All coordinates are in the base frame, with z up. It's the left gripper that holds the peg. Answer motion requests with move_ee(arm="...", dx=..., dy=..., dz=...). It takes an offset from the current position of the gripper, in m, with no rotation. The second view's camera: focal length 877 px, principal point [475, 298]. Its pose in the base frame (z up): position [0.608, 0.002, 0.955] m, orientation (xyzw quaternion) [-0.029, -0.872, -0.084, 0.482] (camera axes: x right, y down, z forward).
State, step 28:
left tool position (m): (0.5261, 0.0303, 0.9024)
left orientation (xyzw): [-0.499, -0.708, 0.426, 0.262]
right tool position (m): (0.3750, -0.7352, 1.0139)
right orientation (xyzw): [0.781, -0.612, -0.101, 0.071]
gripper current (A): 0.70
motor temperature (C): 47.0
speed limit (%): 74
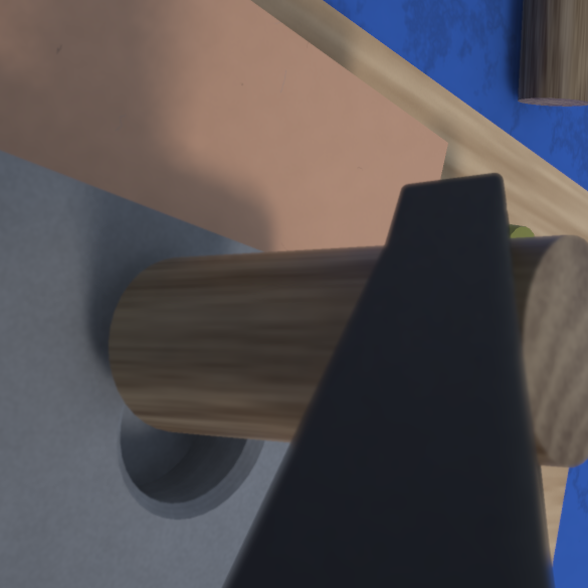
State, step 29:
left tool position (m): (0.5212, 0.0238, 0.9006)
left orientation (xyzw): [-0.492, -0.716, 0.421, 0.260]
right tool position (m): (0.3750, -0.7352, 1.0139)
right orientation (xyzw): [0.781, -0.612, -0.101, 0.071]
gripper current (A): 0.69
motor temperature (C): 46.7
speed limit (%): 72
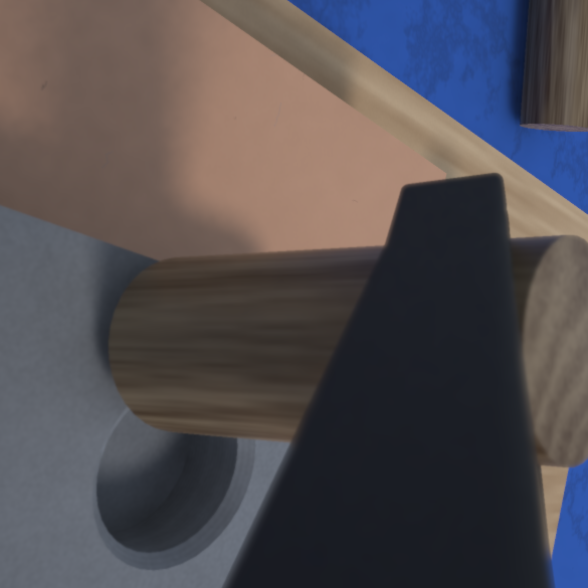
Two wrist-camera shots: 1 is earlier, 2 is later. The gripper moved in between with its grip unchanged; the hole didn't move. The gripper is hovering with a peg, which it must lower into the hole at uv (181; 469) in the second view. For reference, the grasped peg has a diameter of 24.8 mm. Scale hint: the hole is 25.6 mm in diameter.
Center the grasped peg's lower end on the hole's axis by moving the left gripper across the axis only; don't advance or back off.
move_ee(arm="left", dx=-0.0011, dy=0.0198, dz=0.0000)

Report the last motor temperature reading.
46.7 C

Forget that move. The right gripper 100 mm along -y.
move_ee(arm="right", dx=0.0000, dy=-0.1000, dz=0.0000)
